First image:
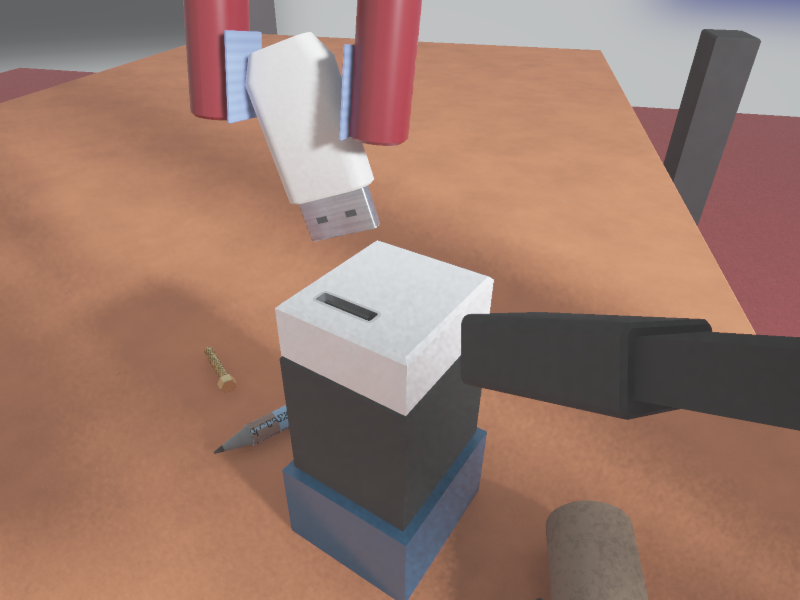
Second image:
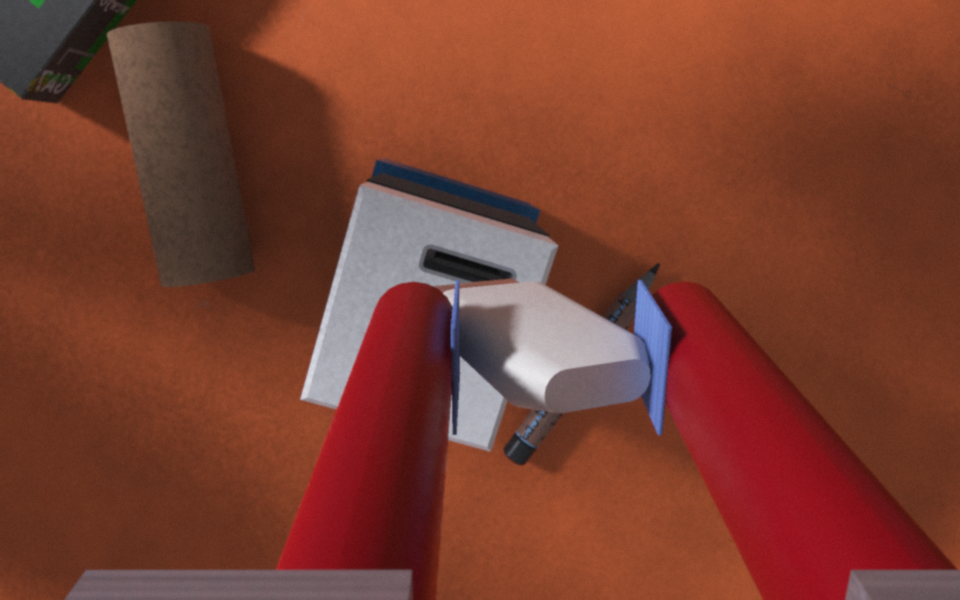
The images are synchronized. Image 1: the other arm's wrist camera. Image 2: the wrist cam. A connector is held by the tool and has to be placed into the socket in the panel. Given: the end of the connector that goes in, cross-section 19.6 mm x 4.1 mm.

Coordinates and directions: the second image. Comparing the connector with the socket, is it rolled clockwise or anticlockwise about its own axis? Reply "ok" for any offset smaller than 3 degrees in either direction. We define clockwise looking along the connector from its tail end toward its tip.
Anticlockwise
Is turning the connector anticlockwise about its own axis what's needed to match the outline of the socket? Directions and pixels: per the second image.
No
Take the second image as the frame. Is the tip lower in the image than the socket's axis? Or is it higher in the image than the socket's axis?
Lower
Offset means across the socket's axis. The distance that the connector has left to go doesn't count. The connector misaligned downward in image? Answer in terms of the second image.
Yes
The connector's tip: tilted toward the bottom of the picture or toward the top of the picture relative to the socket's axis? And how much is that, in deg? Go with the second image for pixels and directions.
6 degrees up
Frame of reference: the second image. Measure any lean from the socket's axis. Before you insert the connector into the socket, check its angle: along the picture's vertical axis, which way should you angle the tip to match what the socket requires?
Down
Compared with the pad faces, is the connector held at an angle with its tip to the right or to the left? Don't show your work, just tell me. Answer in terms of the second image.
Left
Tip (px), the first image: (345, 232)
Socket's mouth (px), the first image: (346, 306)
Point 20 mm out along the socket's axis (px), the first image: (343, 245)
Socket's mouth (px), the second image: (467, 270)
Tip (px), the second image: (468, 292)
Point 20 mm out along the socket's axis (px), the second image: (471, 285)
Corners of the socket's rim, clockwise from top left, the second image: (427, 247), (513, 273), (507, 292), (421, 267)
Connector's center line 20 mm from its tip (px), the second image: (512, 323)
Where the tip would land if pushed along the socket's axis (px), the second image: (465, 273)
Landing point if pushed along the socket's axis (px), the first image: (349, 305)
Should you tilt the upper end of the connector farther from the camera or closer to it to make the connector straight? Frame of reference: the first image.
closer
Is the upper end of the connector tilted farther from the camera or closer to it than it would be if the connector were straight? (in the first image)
farther
